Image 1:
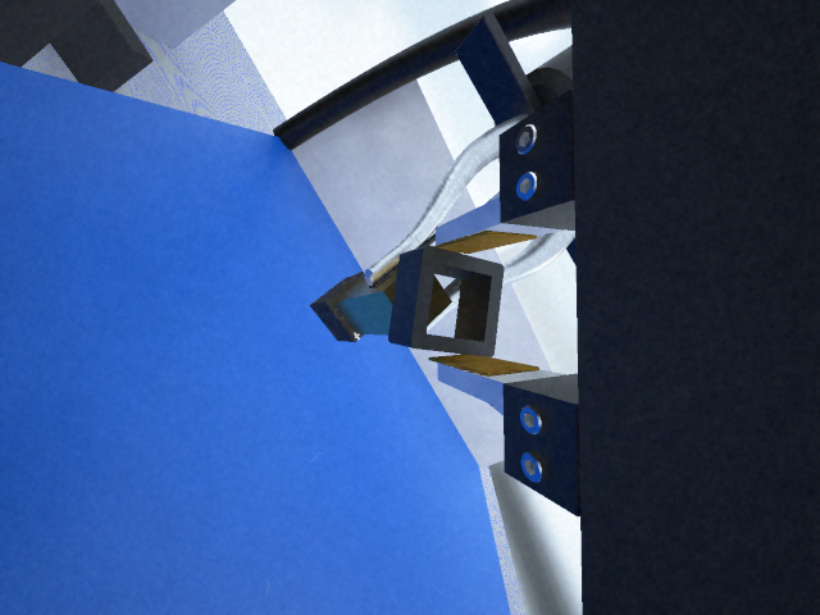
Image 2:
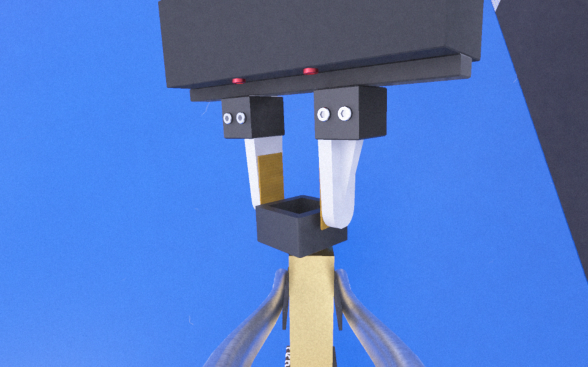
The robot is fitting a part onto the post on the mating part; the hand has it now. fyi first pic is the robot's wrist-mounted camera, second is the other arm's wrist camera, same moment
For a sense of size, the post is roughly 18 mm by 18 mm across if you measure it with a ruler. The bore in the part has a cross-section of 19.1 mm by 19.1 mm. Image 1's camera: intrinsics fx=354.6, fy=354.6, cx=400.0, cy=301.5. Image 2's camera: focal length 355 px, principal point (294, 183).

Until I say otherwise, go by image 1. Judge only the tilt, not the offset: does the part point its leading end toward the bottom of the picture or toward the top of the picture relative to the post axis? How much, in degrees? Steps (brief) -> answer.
Leading end at (432, 304)
10 mm back along its center line: (450, 303)
If it were straight, that would be at (450, 301)
The difference has a component of 1.7 px toward the bottom of the picture
At about 3.46 px/mm, that's 1.7 / 3.46 = 0.5 mm
Its tail end leans asin(0.5 / 10) = 3° that way, so its leading end points toward the top of the picture
Answer: up, 3 degrees

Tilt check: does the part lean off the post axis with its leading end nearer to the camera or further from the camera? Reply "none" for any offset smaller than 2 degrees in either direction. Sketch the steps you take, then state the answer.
If it were straight, the part would be seen about 31° from end-on
It's seen about 30° from end-on
Its tail end leans 31 - 30 = 1° nearer to the camera, so its leading end points further from the camera
Answer: none

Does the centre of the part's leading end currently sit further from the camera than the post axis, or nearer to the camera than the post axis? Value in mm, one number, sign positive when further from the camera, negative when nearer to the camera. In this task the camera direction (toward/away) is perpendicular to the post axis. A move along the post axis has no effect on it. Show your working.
Image 1: leading end at (432, 304), post at (419, 296)
Image 2: leading end at (302, 240), post at (311, 246)
Let g be the gap along the axis, d the offset away from image 1's camera, and s the offset downward in image 1
s ≈ 2.8 mm
In image 1 it looks 3.7 mm out along the axis: 0.49 g + 0.87 d - 0.02 s = 3.7
In image 2 it looks 2.5 mm out along the axis: 0.92 g - 0.35 d + 0.2 s = 2.5
Solving: g = 3.1 mm, d = 2.6 mm
Answer: 2.6

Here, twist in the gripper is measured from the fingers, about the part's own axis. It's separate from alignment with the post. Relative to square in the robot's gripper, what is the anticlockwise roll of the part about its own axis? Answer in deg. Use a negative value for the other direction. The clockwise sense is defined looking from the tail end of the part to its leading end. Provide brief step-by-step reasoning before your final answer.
Across its leading end, its midline runs from (426, 347) to (438, 261)
Square in the fingers, that would run from (433, 347) to (432, 260)
So it's rolled about 10° clockwise
Answer: -10

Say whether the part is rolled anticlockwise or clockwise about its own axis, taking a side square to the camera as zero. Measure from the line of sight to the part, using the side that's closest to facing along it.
clockwise

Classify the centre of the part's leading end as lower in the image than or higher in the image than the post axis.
lower

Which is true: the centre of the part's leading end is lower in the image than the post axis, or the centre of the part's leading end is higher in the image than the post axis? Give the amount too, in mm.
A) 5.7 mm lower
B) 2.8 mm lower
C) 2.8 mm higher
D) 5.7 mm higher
B
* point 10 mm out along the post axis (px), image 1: (436, 294)
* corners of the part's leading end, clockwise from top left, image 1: (399, 252), (473, 269), (463, 351), (387, 342)
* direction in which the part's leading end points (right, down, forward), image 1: [-0.43, 0.01, 0.90]
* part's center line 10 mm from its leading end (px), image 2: (301, 217)
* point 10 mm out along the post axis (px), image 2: (311, 224)
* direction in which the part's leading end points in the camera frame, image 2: [0.04, 0.98, 0.19]
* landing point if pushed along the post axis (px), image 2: (302, 247)
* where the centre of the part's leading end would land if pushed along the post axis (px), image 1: (427, 304)
